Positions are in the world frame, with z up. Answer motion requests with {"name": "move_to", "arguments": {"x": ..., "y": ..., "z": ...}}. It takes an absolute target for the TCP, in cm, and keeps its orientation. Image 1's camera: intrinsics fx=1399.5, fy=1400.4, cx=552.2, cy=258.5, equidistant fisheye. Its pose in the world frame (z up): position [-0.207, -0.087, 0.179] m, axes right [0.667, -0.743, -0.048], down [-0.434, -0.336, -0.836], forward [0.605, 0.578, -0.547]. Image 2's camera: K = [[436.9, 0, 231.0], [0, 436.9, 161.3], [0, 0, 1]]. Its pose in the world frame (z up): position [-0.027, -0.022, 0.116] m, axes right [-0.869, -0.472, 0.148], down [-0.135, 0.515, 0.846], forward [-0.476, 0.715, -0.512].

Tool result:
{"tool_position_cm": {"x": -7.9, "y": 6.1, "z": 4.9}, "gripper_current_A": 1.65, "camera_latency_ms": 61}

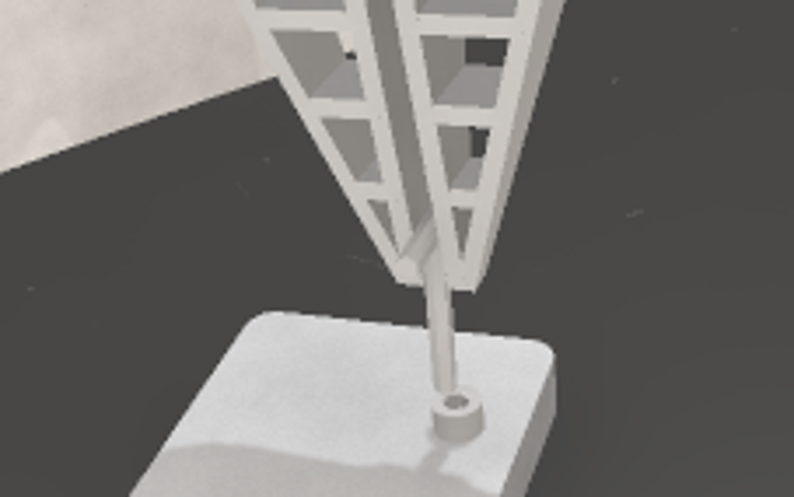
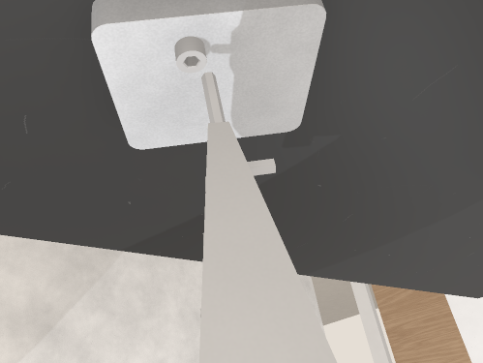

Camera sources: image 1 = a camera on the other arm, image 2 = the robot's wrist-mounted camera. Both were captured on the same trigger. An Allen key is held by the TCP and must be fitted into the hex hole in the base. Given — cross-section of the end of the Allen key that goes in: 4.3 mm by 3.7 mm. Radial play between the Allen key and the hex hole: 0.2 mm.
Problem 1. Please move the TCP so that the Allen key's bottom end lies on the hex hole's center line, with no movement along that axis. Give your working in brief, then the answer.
Now at {"x": -7.9, "y": 6.1, "z": 4.9}
Move by {"x": 0.4, "y": 0.2, "z": 0.0}
x: -7.9 + 0.4 = -7.5
y: 6.1 + 0.2 = 6.3
z: 4.9 + 0.0 = 4.9
=> {"name": "move_to", "arguments": {"x": -7.5, "y": 6.3, "z": 4.9}}

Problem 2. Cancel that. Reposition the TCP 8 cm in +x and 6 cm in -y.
{"name": "move_to", "arguments": {"x": 0.1, "y": 0.1, "z": 4.9}}
